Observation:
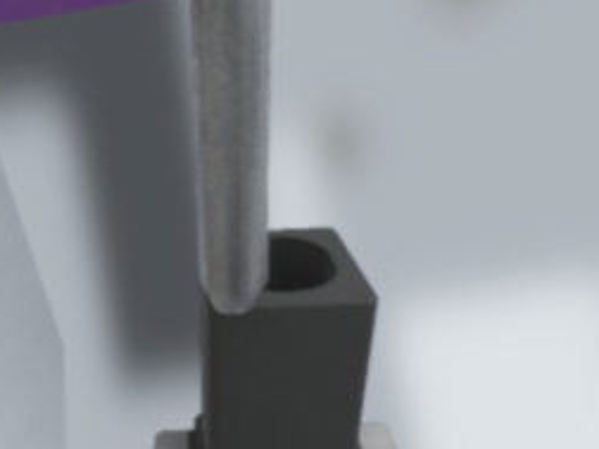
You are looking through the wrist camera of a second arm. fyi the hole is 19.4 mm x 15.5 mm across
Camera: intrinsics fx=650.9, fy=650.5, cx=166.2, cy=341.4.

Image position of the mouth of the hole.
[279, 261]
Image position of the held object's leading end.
[232, 301]
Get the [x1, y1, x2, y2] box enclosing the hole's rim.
[224, 236, 337, 292]
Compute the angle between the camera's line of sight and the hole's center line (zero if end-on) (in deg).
66°
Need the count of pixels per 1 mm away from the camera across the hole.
2.9
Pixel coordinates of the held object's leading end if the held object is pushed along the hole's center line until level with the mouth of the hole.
[232, 303]
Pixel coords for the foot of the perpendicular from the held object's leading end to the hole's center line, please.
[279, 260]
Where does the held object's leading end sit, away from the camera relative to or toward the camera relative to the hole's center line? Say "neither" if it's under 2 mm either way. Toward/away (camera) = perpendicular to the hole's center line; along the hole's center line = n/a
toward
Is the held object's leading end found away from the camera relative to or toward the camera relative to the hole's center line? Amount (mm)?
toward, 13.1 mm
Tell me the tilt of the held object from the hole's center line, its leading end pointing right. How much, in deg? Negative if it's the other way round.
+1
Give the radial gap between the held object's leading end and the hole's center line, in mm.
14.4 mm
